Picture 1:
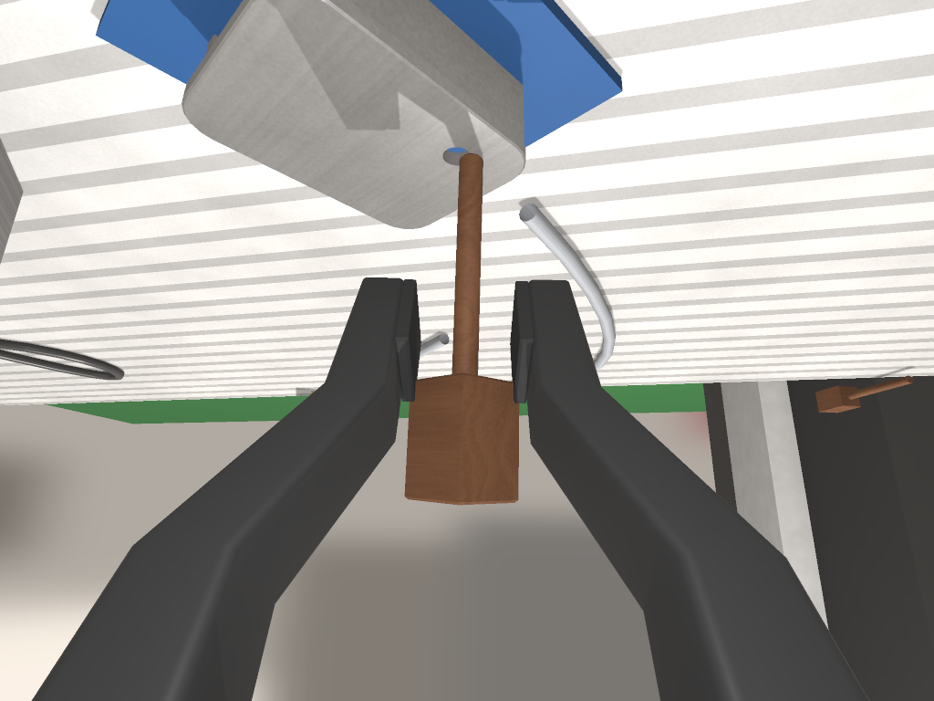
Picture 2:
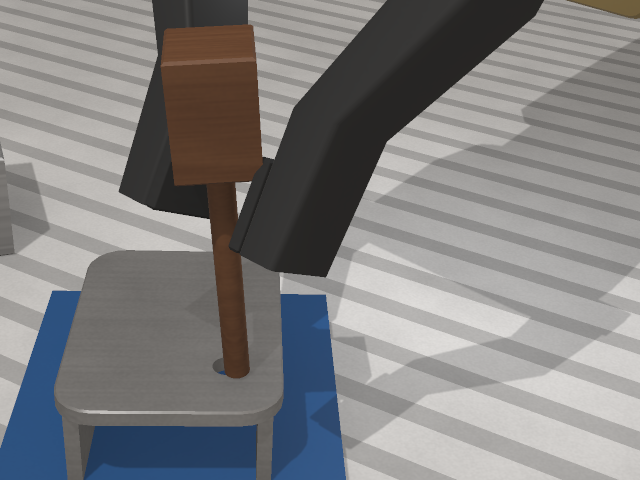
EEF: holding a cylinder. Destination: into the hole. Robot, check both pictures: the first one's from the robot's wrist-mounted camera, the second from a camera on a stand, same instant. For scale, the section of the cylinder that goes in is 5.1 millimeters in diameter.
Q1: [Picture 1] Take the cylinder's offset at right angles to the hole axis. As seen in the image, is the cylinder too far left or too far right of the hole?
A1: Too far right
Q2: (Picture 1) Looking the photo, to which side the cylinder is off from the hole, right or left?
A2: Right
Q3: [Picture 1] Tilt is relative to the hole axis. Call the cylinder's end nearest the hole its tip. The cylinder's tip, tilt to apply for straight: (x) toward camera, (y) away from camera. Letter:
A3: y
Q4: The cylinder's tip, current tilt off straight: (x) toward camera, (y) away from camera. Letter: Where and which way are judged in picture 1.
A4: x
